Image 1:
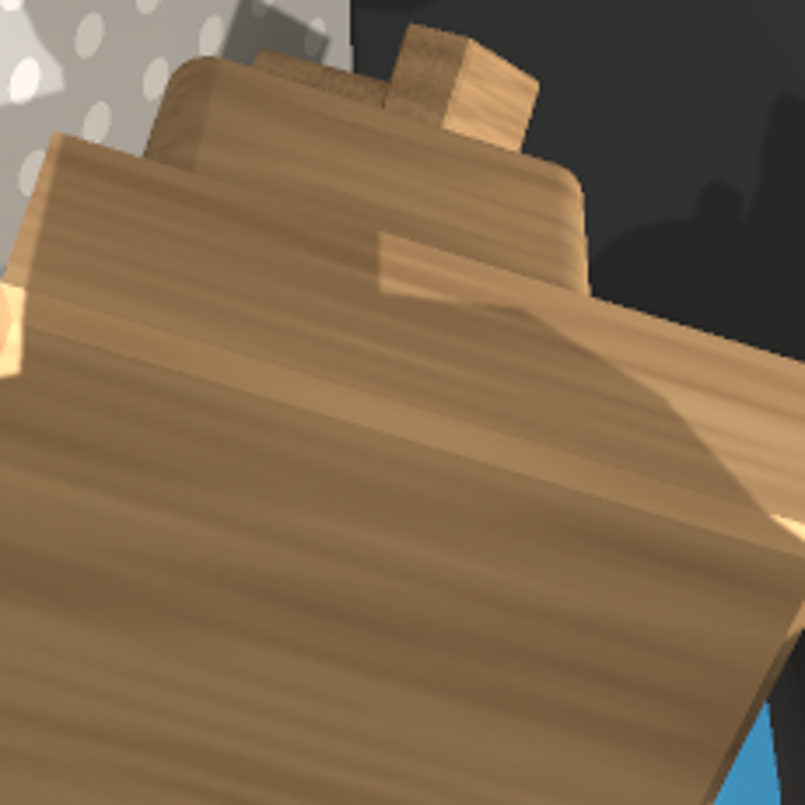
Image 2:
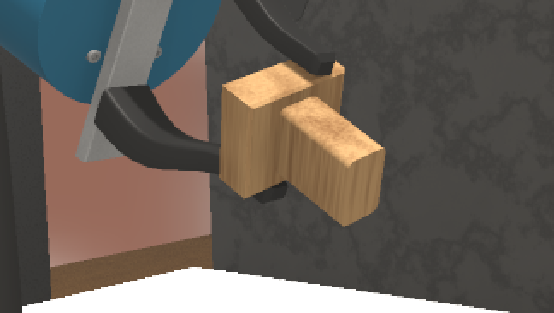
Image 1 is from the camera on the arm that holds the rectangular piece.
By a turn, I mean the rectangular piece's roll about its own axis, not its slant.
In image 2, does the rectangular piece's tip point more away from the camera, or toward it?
toward

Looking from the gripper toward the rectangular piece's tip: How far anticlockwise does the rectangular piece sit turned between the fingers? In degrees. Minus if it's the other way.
-19

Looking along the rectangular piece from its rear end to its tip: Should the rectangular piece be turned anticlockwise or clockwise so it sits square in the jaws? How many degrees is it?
anticlockwise, 19 deg

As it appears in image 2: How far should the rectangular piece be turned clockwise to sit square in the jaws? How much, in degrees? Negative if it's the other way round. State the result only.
19
